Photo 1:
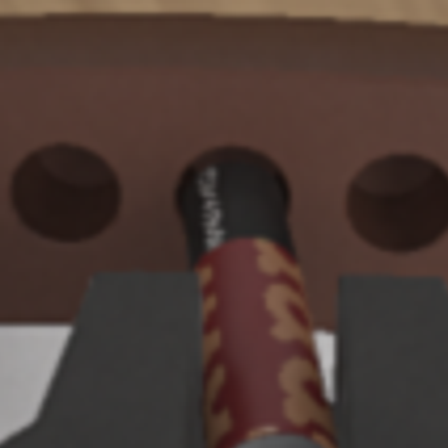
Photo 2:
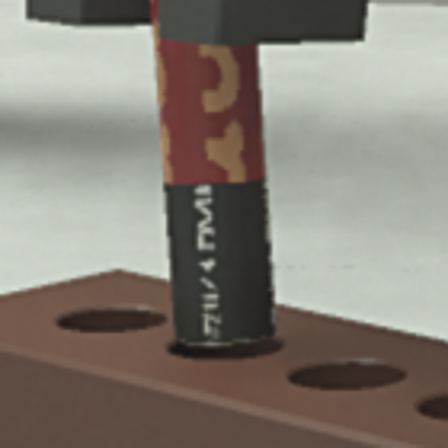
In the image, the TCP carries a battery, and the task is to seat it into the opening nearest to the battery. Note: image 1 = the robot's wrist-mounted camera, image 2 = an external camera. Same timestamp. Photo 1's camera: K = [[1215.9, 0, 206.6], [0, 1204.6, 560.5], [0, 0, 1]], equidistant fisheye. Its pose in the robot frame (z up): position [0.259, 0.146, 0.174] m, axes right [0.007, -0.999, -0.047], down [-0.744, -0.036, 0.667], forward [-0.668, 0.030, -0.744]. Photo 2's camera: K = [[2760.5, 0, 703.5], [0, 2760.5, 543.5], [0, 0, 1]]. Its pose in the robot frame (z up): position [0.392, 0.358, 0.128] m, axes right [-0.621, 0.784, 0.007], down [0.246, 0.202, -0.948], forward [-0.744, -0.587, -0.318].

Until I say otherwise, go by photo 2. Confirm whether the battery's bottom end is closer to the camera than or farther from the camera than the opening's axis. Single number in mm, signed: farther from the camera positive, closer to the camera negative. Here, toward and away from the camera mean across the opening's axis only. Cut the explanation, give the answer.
0.1
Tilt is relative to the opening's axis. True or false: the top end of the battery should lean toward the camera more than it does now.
True
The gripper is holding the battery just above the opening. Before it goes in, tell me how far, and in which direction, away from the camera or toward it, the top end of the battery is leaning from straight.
7.3 degrees, away from the camera
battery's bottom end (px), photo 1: (232, 203)
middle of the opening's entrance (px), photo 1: (232, 198)
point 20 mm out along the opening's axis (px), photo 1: (226, 289)
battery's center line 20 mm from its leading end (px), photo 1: (249, 307)
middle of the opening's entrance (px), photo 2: (225, 345)
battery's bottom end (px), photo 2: (226, 337)
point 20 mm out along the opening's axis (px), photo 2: (215, 153)
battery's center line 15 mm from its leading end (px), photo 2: (216, 192)
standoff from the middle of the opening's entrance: 0.8 mm
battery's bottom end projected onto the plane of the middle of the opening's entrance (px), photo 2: (226, 345)
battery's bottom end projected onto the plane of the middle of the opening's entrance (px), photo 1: (232, 200)
